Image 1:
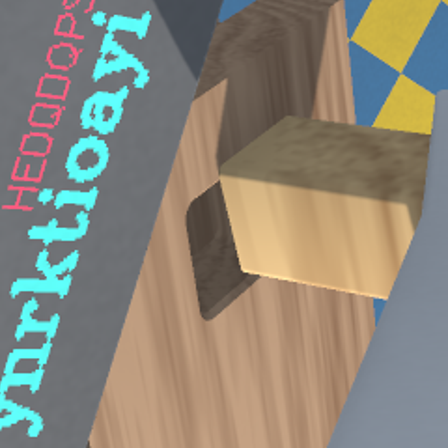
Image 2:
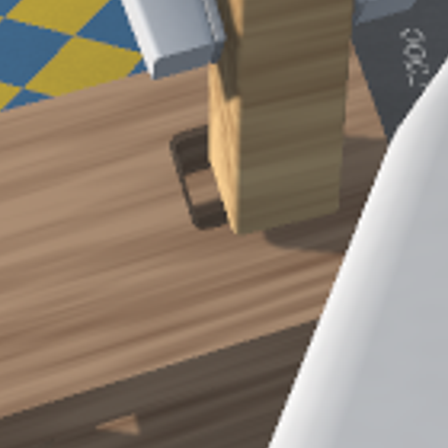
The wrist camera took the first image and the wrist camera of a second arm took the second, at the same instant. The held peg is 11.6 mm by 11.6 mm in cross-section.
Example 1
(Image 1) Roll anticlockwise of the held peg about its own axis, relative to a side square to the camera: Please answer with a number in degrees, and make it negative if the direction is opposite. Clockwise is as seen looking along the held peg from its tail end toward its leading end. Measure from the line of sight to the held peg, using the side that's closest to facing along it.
35

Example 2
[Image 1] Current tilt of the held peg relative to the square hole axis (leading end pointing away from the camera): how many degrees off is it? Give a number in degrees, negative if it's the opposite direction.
4

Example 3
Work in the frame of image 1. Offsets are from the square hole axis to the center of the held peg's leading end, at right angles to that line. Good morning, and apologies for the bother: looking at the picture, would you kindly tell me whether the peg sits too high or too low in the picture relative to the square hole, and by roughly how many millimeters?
Too high, by 4 mm

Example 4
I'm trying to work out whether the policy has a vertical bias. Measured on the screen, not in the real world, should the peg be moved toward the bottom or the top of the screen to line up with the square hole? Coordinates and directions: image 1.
Bottom

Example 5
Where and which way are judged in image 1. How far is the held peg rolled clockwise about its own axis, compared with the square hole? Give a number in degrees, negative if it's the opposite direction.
0

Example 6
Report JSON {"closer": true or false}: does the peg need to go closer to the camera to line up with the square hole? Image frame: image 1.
{"closer": true}

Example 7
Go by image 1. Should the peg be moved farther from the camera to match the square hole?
No

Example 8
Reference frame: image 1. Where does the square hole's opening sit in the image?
(237, 232)

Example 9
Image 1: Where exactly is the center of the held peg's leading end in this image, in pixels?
(263, 192)

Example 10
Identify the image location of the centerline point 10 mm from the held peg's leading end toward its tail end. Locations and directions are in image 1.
(348, 206)

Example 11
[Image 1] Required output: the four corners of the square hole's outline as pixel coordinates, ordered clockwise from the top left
(188, 209), (268, 147), (281, 253), (205, 319)

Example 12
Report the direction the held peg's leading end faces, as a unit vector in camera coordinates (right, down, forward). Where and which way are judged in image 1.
[-0.88, -0.10, 0.46]

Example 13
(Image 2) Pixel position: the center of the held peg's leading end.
(273, 183)

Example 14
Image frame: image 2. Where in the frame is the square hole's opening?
(241, 167)

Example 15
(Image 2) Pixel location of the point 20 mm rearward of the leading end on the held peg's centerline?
(278, 75)

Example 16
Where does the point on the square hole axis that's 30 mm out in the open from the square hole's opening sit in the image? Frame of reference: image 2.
(216, 9)

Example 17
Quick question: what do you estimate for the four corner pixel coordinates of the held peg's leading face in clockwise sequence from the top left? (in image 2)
(213, 156), (308, 134), (334, 211), (237, 234)

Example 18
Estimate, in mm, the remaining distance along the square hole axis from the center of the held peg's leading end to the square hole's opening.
1 mm

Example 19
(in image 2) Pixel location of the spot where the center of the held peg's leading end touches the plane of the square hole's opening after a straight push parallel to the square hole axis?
(274, 187)

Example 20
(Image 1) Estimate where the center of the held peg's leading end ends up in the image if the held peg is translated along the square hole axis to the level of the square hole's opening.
(256, 190)

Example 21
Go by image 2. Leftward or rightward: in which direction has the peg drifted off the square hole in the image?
Rightward
